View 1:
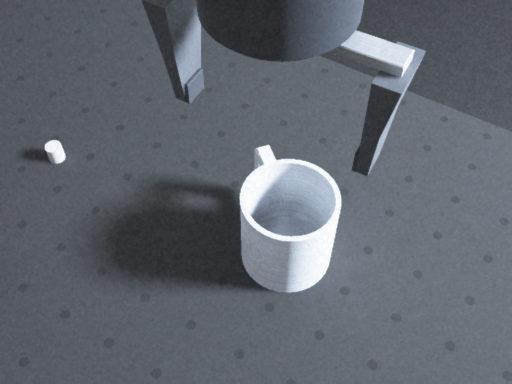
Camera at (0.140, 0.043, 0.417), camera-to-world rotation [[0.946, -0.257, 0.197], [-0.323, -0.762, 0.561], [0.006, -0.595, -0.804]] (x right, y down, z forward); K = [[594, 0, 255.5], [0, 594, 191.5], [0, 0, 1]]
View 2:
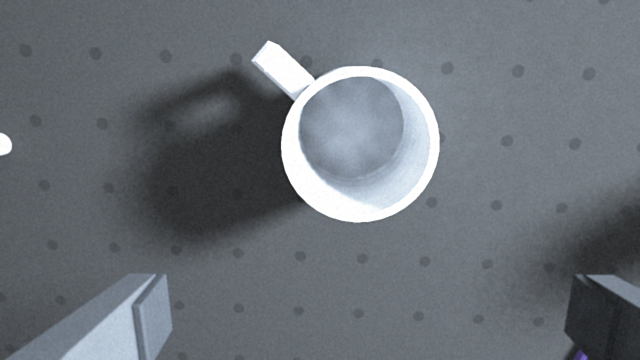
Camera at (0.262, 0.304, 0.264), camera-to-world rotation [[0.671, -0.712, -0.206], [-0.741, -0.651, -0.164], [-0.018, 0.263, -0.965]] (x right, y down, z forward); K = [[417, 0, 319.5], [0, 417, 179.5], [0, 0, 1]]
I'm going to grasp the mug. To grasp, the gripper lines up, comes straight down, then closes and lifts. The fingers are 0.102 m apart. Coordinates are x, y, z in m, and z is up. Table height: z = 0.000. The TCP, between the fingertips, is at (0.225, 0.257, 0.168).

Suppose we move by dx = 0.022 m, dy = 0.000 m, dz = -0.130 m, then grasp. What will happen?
It's held firmly, and lifts cleanly.

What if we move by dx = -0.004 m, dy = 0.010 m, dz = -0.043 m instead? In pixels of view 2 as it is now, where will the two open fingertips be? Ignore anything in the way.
(184, 227) and (472, 227)

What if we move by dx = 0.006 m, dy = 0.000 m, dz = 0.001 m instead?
(183, 287) and (588, 288)

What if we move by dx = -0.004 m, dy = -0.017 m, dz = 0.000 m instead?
(213, 350) and (598, 352)

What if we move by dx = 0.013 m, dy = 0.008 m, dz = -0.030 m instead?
(207, 208) and (529, 208)

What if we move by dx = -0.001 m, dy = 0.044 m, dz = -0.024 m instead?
(76, 171) and (421, 170)

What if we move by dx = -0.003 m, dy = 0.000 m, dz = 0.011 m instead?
(144, 336) and (584, 338)
